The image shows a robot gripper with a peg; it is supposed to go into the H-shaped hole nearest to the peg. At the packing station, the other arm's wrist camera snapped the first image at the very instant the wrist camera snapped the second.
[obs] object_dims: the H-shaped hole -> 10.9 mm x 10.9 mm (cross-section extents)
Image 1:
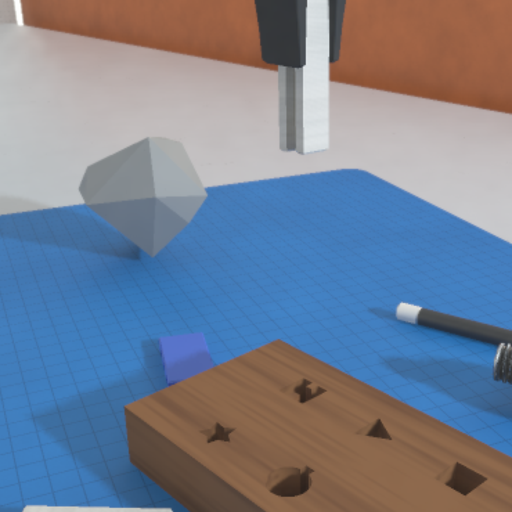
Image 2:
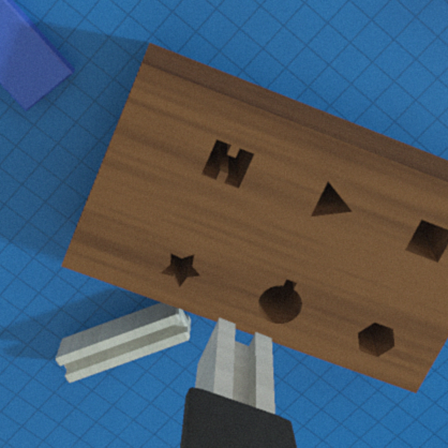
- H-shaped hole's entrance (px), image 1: (302, 390)
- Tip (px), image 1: (304, 151)
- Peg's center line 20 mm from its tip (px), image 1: (303, 75)
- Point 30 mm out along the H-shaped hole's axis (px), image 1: (302, 303)
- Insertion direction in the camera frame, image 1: [0.01, 0.92, 0.40]
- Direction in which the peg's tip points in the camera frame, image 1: [0.02, 0.94, 0.33]
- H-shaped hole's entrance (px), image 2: (227, 164)
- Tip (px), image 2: (234, 349)
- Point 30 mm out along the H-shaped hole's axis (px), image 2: (228, 217)
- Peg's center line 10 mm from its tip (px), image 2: (233, 386)
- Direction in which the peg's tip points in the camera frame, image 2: [0.04, -0.21, 0.98]
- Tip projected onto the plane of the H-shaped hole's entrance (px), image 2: (230, 165)
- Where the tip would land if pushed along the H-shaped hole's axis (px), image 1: (304, 391)
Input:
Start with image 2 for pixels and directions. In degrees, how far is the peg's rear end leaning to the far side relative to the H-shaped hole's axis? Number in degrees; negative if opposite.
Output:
-4
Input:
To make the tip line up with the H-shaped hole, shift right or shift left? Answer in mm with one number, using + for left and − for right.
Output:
+0.7
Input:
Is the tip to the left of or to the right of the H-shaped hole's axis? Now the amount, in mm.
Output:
Right, 0.7 mm
